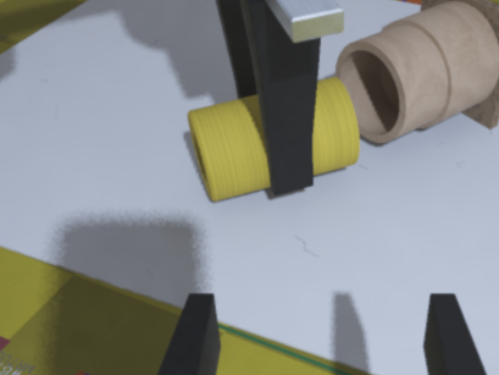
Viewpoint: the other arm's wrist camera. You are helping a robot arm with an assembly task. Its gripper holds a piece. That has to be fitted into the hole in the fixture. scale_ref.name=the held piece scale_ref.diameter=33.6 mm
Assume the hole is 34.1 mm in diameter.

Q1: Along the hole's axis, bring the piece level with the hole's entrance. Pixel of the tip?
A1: (377, 106)

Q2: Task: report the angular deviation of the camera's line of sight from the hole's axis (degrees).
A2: 52°

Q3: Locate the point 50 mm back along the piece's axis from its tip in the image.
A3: (215, 153)

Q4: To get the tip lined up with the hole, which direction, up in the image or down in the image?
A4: Up

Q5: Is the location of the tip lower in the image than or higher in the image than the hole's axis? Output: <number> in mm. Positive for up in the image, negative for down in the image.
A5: -6

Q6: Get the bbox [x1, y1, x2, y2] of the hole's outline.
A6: [340, 49, 399, 134]

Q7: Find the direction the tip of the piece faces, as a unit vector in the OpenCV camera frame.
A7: [0.94, -0.27, 0.21]

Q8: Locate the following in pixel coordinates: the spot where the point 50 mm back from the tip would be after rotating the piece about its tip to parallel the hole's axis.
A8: (233, 170)

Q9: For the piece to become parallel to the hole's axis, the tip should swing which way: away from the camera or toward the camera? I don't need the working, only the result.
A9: Away

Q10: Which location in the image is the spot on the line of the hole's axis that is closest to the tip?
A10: (334, 108)

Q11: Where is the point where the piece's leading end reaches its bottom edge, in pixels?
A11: (353, 164)

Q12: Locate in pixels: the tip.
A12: (342, 121)

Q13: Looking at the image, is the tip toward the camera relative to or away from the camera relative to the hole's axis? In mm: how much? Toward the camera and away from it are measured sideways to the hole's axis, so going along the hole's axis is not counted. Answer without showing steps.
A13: Toward, 2 mm

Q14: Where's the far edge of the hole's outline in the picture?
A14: (345, 104)

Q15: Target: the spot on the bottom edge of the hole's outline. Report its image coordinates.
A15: (384, 134)

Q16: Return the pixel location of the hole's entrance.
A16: (368, 93)
